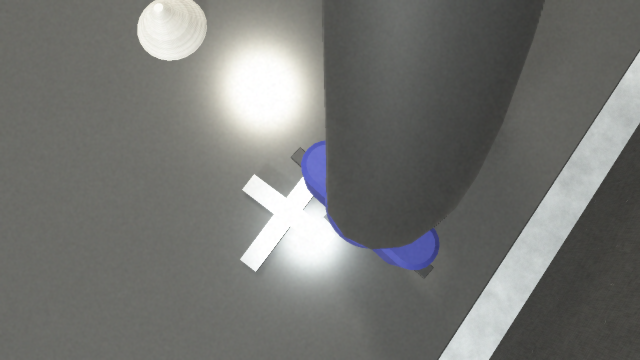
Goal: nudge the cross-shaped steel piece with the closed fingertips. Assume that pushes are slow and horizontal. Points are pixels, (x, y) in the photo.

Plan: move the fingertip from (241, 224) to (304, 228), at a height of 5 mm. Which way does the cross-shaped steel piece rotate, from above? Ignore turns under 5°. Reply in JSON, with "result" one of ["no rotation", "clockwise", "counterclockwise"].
{"result": "counterclockwise"}
